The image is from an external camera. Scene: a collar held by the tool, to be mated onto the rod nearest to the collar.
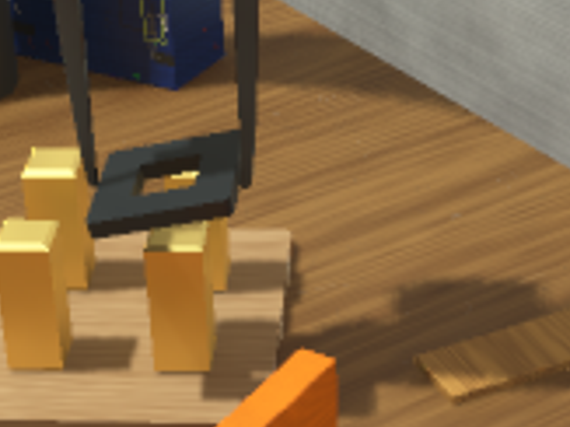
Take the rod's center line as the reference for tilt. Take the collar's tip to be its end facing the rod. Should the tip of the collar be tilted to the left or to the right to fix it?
The tip should be tilted to the left.
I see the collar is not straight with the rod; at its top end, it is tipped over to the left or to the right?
It is tipped to the left.
